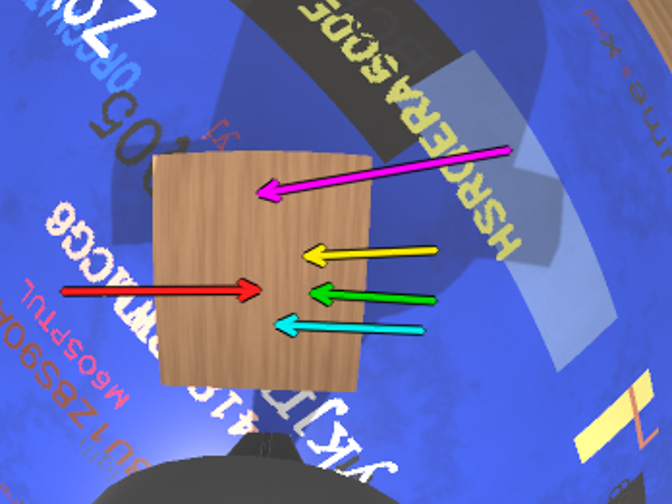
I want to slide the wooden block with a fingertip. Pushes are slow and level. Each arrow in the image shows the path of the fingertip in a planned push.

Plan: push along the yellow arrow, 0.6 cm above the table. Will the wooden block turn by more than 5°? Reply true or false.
false
